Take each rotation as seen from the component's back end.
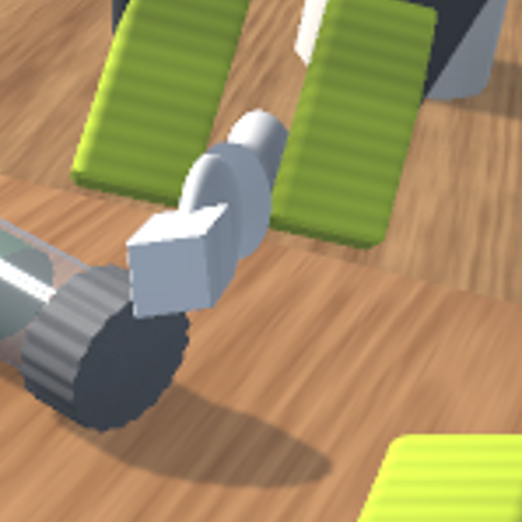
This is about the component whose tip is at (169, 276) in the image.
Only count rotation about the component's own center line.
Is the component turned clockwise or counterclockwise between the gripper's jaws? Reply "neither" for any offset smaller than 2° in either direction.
clockwise
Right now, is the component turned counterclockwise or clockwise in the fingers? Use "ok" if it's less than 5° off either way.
clockwise
